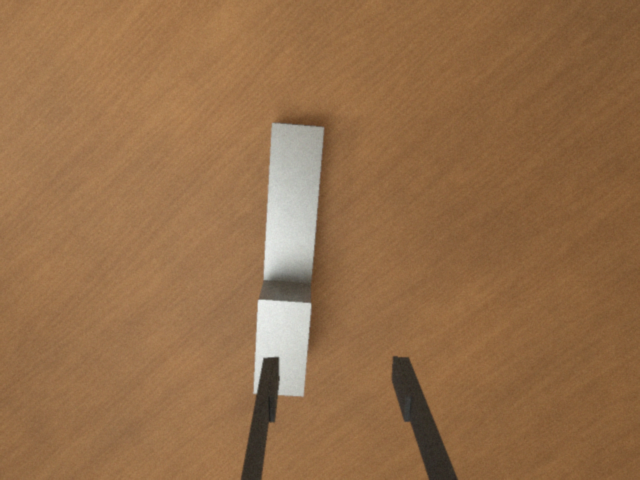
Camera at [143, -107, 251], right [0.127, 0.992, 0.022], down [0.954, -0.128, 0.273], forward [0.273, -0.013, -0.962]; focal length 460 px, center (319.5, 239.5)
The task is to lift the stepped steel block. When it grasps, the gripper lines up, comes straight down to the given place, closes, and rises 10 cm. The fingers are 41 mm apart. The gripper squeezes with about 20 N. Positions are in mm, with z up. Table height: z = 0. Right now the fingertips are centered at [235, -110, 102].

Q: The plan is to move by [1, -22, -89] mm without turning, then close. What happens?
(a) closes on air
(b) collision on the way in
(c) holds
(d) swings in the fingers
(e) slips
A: c

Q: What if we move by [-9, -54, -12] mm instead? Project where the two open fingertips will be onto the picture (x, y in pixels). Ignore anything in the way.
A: [138, 346] and [244, 346]

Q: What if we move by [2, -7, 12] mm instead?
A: [259, 394] and [379, 394]

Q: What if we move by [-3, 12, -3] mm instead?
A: [311, 353] and [421, 352]
